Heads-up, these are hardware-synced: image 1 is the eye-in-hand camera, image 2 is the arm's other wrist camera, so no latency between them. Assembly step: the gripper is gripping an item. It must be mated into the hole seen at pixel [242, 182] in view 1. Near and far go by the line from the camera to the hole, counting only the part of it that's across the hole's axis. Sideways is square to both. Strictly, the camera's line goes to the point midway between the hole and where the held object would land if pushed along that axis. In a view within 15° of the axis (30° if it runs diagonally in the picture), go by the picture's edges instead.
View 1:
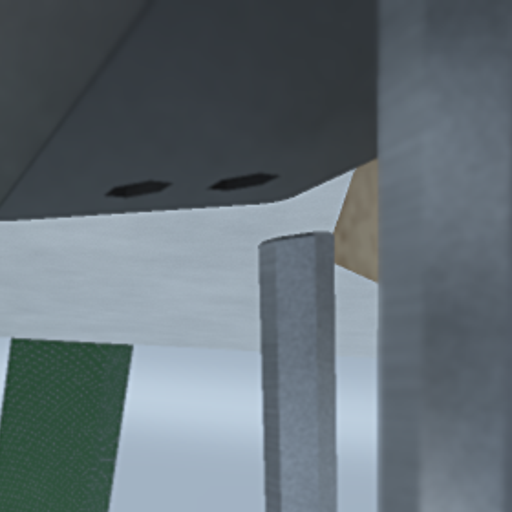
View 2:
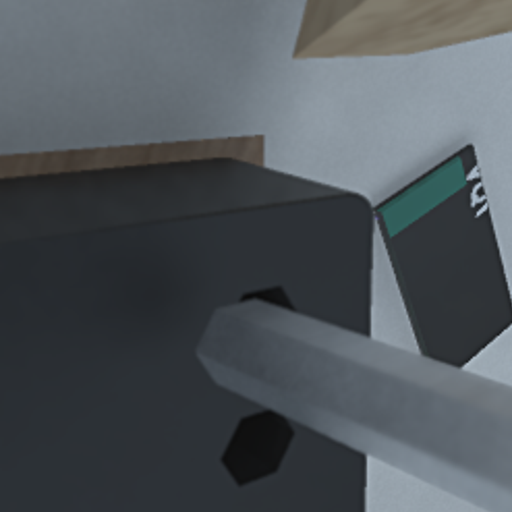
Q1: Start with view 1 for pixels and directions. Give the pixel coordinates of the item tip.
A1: x=295, y=236
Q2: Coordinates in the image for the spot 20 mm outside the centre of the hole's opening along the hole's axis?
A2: x=244, y=323
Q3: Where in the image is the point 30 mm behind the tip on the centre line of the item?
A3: x=299, y=457
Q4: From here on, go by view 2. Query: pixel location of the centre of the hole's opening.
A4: x=261, y=323
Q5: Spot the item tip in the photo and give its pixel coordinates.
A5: x=233, y=339
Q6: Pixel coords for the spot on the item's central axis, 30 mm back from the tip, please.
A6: x=425, y=416
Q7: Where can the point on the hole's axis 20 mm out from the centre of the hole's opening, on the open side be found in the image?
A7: x=359, y=373
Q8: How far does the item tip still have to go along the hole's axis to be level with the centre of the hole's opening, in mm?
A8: 9.4 mm
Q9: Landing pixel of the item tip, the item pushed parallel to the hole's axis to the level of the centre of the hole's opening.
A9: x=192, y=316
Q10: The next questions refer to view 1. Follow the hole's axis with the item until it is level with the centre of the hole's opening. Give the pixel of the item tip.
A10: x=294, y=163
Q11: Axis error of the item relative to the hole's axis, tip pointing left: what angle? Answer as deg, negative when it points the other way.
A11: 1
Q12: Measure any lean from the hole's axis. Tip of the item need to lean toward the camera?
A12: No
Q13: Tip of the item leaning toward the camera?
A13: Yes
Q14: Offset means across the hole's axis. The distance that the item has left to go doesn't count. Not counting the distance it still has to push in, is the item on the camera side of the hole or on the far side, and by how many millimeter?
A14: On the camera side, 6.1 mm.
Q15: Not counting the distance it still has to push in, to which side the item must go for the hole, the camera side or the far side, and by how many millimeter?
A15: To the far side, 6.1 mm.
